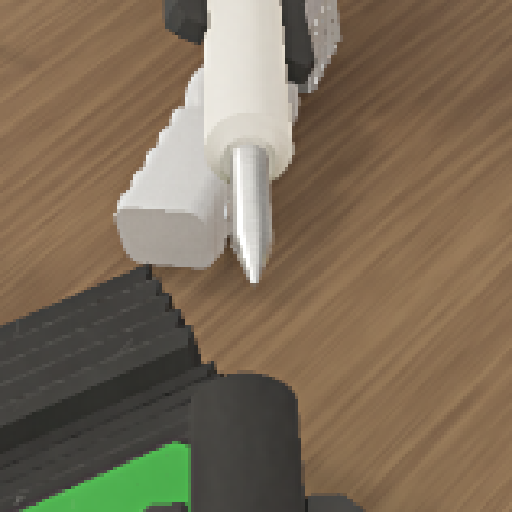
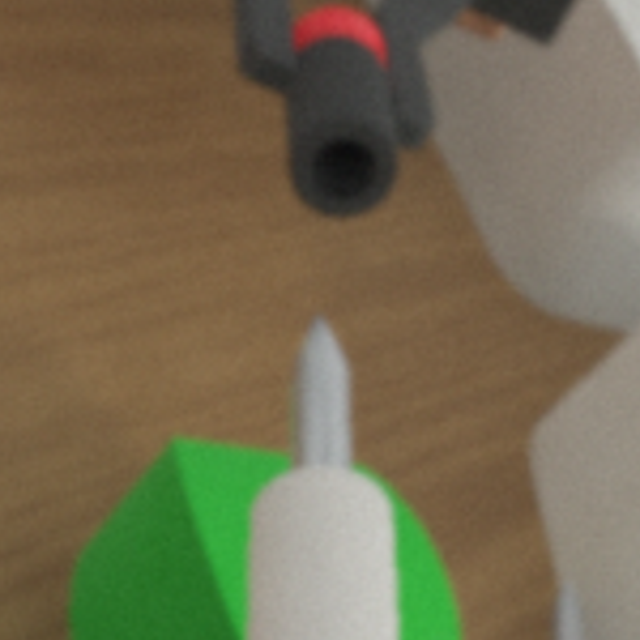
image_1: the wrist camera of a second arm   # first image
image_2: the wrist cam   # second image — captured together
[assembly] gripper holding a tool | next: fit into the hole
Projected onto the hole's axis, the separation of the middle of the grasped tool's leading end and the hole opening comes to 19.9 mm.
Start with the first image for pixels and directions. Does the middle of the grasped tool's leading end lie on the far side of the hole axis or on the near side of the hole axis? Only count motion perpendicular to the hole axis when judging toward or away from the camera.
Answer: far side

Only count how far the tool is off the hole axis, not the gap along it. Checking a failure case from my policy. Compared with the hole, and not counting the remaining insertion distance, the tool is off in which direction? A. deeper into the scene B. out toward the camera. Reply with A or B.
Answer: A

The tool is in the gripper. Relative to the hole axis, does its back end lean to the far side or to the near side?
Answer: far side

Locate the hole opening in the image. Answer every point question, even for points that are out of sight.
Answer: [243, 404]

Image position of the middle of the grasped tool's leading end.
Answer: [254, 285]

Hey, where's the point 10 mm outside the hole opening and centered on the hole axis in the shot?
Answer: [241, 327]

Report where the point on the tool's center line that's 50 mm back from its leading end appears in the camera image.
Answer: [243, 38]

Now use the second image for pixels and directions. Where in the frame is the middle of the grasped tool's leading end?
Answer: [318, 319]

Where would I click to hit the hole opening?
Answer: [344, 169]

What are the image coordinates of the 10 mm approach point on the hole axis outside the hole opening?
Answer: [350, 226]

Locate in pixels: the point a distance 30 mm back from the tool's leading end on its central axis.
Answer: [321, 570]

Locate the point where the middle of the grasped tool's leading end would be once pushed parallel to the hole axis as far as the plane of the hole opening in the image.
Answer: [309, 201]

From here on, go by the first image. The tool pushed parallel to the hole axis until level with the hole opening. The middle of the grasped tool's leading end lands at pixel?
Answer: [261, 429]

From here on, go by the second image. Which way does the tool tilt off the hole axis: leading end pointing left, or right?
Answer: right

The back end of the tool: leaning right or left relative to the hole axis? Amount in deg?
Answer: left, 2°

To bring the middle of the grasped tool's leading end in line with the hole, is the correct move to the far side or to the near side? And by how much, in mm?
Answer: near side, 2.7 mm

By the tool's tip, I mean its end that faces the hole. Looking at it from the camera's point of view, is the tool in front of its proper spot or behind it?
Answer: behind
